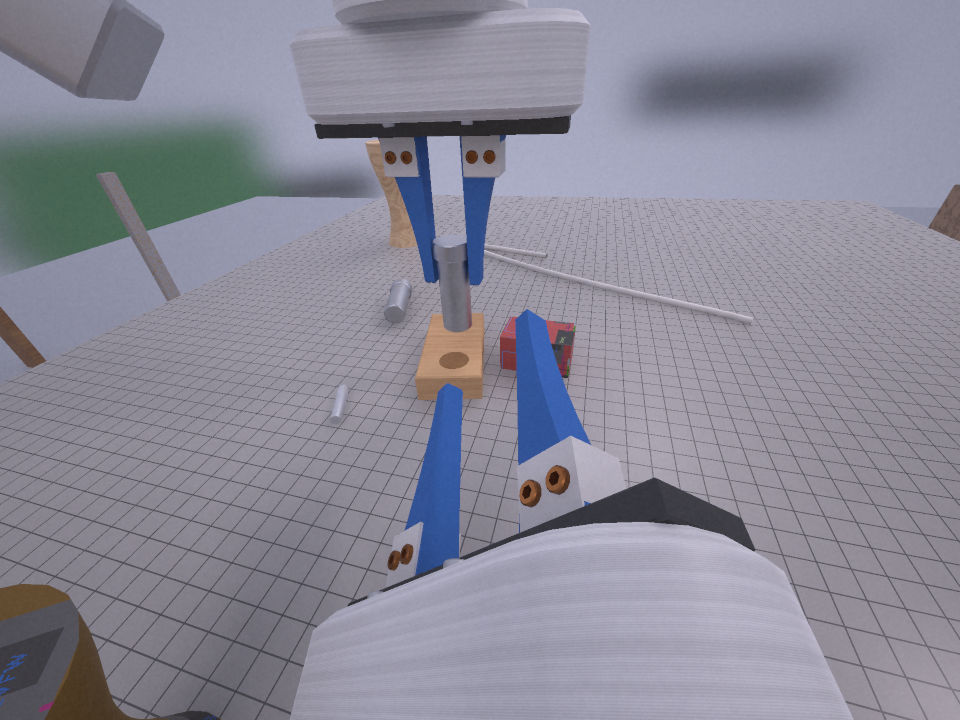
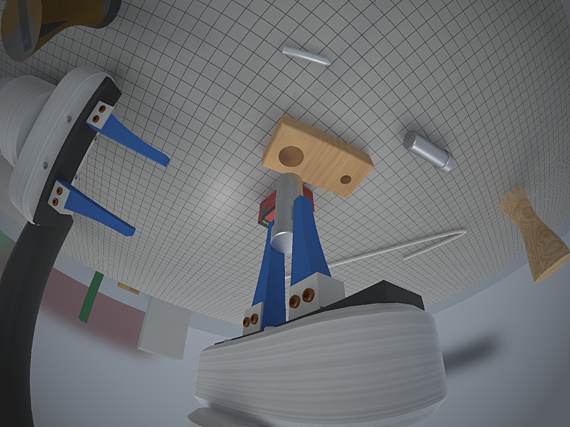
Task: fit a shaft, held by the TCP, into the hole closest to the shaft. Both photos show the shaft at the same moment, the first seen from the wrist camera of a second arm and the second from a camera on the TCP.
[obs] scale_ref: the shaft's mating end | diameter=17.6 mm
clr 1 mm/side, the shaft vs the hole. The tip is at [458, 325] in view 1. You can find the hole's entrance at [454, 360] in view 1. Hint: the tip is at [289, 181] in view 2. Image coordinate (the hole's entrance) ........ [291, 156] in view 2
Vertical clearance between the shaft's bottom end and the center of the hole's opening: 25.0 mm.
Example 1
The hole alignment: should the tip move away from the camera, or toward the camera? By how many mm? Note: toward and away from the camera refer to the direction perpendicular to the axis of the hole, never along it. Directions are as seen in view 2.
toward, 4 mm

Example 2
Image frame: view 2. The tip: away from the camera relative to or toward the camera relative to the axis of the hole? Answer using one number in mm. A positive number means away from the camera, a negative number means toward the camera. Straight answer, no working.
+4

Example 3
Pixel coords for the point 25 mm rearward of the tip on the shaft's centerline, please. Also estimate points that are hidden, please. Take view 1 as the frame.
[455, 288]

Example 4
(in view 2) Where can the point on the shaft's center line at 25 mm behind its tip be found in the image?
[289, 207]

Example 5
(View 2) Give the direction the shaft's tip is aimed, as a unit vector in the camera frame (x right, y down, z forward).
[0.02, -0.73, 0.68]

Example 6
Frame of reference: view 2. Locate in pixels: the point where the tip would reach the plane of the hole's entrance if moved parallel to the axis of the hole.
[289, 161]

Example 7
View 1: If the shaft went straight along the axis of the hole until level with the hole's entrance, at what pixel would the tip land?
[461, 359]
